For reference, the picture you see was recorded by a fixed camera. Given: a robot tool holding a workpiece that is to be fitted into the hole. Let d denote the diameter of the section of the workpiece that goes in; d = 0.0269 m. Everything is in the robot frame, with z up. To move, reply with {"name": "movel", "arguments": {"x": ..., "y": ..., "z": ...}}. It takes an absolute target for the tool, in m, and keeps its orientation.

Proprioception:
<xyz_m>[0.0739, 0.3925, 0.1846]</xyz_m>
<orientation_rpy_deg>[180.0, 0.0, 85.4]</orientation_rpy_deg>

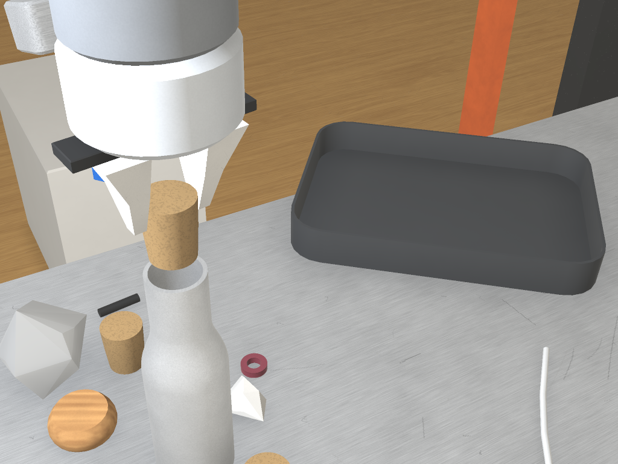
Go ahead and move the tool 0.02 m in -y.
{"name": "movel", "arguments": {"x": 0.0739, "y": 0.3725, "z": 0.1846}}
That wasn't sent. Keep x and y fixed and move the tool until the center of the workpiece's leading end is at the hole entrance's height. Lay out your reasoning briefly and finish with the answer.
Now at [0.0739, 0.3925, 0.1846]
Move by [0.0000, 0.0000, -0.0111]
x: 0.0739 + 0.0000 = 0.0739
y: 0.3925 + 0.0000 = 0.3925
z: 0.1846 - 0.0111 = 0.1735
Answer: {"name": "movel", "arguments": {"x": 0.0739, "y": 0.3925, "z": 0.1735}}
